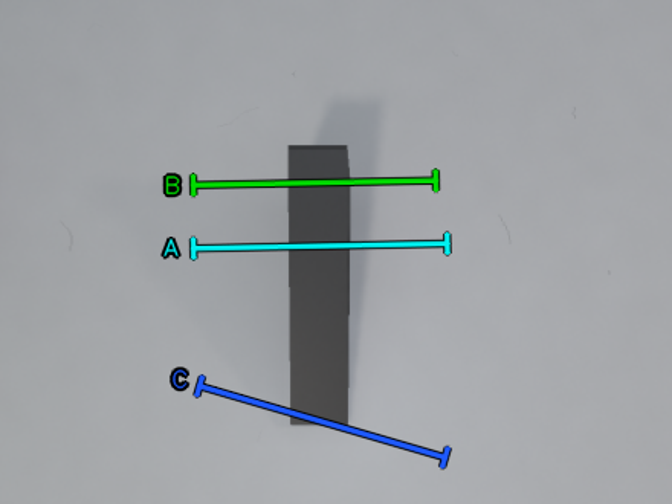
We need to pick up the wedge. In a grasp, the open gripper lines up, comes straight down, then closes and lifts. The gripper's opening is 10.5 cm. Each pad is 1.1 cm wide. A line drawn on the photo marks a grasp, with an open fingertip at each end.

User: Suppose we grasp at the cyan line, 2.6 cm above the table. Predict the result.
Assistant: It's held firmly, and lifts cleanly.
